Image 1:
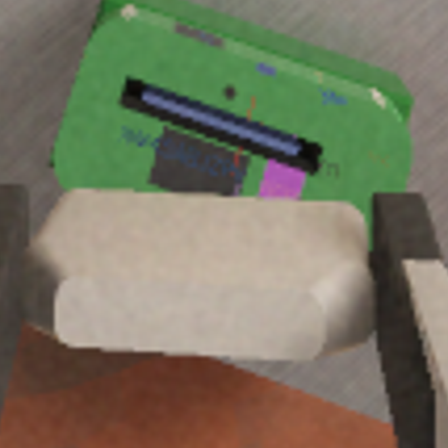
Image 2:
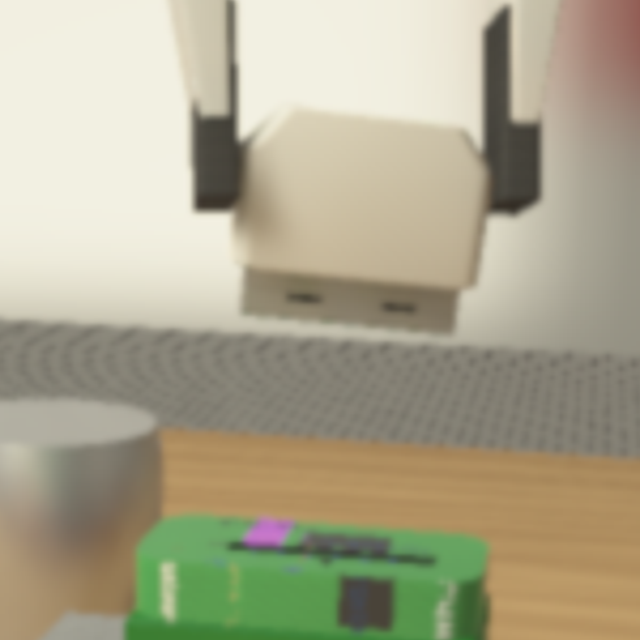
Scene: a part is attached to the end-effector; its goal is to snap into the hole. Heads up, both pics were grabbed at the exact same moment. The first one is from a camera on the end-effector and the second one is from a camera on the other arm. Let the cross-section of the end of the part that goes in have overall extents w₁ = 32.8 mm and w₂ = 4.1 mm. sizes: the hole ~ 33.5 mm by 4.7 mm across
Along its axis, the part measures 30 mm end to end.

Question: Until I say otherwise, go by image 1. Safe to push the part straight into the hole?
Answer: Not yet. Tilt the part's back end 5° right, pivoting on its leading end. Roll it 17° clockwise, as seen from its back end. Move the part 1 mm right. Then slide it straight in.
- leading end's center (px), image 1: (213, 212)
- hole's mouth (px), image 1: (220, 125)
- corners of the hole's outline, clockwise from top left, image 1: (126, 75), (324, 145), (315, 176), (117, 105)
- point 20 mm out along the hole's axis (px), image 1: (221, 168)
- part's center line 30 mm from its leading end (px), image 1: (188, 317)
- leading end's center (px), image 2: (346, 323)
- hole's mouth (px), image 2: (331, 553)
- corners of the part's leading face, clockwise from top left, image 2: (238, 310), (448, 331), (453, 336), (240, 315)
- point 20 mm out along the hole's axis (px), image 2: (336, 429)
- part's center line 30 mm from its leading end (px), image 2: (372, 117)
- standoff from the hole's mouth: 36 mm
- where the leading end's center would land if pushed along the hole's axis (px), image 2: (338, 553)
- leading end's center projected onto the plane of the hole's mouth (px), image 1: (213, 126)
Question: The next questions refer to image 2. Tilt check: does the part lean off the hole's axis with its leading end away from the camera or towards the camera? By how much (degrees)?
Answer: away, 1°
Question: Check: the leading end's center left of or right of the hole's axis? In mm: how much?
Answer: right, 1 mm
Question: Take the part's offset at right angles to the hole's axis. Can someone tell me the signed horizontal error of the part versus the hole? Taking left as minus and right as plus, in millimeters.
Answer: +1 mm
